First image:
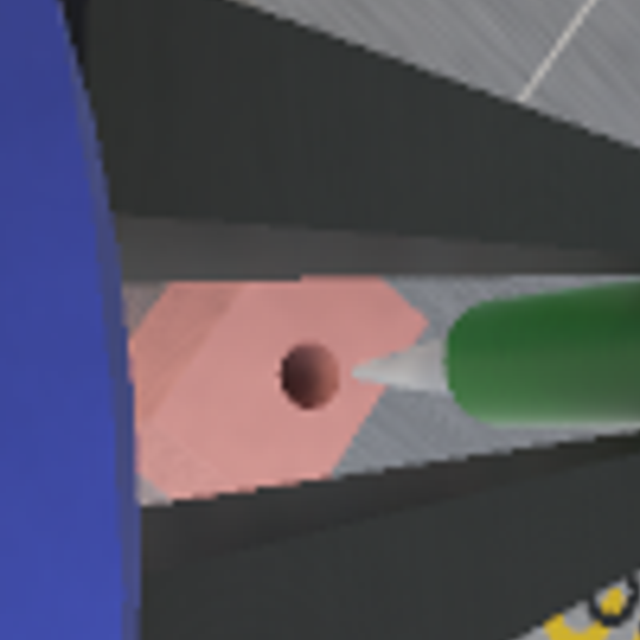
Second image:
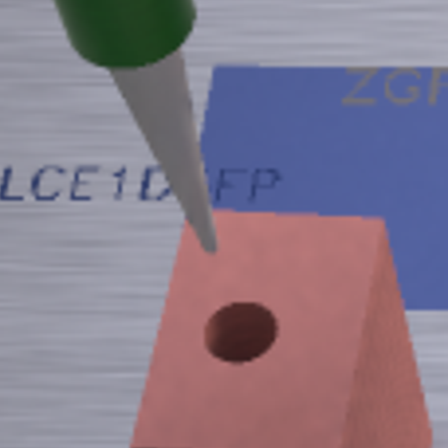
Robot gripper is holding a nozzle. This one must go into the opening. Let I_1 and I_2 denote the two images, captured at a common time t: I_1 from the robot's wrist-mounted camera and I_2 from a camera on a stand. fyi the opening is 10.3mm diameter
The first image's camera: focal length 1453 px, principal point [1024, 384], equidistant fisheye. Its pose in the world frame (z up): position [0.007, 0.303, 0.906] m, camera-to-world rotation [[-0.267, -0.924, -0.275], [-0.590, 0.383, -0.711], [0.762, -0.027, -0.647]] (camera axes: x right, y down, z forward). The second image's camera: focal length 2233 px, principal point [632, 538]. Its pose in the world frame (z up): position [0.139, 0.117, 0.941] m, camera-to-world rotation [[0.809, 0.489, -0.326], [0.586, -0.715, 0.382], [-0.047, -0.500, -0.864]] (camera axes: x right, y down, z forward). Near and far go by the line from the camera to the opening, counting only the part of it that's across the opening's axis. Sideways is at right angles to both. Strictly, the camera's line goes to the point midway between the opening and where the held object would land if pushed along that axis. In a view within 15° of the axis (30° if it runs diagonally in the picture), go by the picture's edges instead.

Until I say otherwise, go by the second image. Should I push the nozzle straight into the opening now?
Yes. It's lined up and straight, so guide it straight in.
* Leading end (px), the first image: [357, 372]
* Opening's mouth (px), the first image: [310, 375]
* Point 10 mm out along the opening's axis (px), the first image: [334, 373]
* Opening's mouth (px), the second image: [240, 332]
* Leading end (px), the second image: [211, 248]
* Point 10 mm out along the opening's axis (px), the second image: [225, 288]
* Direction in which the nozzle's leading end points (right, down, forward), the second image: [0.05, 0.50, 0.86]
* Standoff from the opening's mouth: 0.019 m
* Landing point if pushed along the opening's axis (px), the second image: [239, 331]
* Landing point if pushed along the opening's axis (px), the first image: [310, 376]
